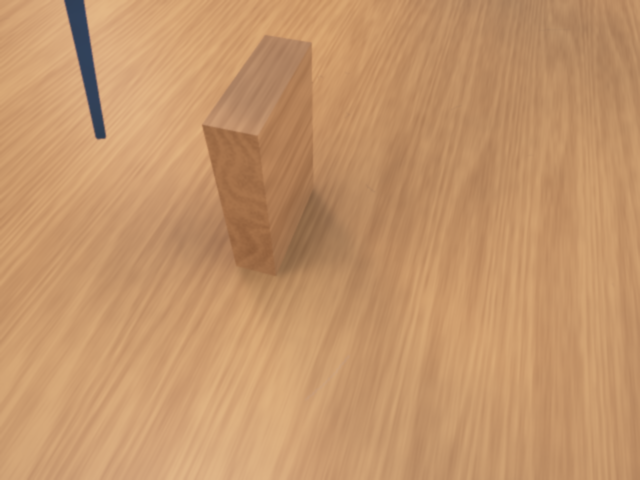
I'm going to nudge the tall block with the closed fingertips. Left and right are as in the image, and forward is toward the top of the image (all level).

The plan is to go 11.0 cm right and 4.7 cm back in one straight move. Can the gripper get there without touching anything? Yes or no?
No
